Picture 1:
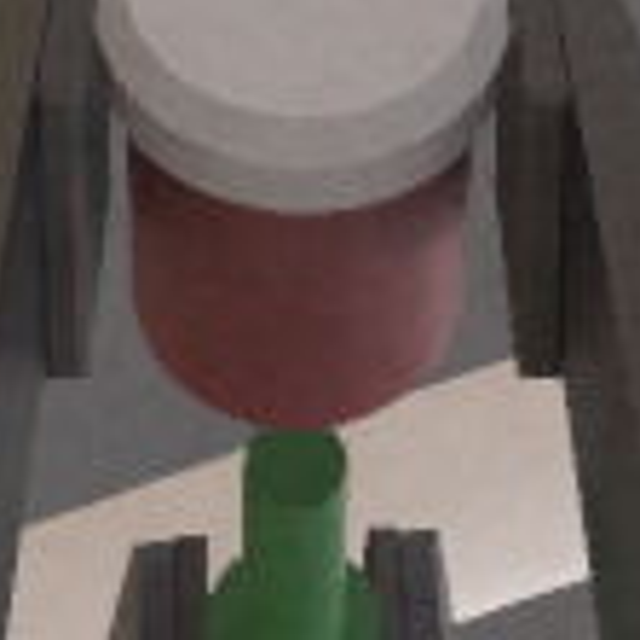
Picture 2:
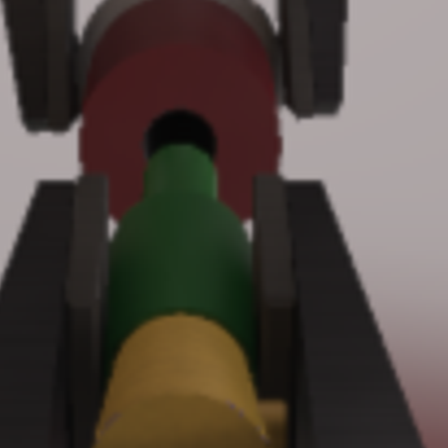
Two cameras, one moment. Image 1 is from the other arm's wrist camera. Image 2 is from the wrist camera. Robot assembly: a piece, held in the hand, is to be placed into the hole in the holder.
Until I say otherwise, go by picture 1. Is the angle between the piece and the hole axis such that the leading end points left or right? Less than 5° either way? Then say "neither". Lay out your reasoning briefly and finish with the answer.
Leading end at [296, 460]
10 mm back along its center line: [294, 562]
If it were straight, that would be at [294, 562]
The difference has a component of 0.0 px left
At about 16.43 px/mm, that's 0.0 / 16.43 = 0.0 mm
Its back end leans asin(0.0 / 10) = 0° that way
Final answer: neither
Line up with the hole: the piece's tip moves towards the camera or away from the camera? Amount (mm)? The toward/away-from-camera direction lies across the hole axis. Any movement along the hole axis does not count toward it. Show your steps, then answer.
Picture 1: leading end at [296, 460], hole at [297, 272]
Picture 2: leading end at [180, 179], hole at [180, 145]
Let g be the gap along the axis, d the offset away from picture 1's camera, and s the offset to the right in picture 1
s ≈ 0.1 mm
In picture 1 it looks 10.0 mm out along the axis: 0.59 g - 0.81 d = 10.0
In picture 2 it looks 2.7 mm out along the axis: 0.34 g + 0.94 d - 0.07 s = 2.7
Solving: g = 14.0 mm, d = -2.2 mm
Final answer: 2.2 mm away
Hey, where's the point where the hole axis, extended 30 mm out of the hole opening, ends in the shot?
[291, 585]
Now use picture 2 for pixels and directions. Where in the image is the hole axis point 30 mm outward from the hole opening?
[180, 287]
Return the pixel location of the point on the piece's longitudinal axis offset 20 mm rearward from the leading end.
[180, 282]
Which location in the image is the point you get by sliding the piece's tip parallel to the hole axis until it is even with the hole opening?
[179, 122]
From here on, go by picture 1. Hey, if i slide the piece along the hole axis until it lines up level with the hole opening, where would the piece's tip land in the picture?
[299, 305]
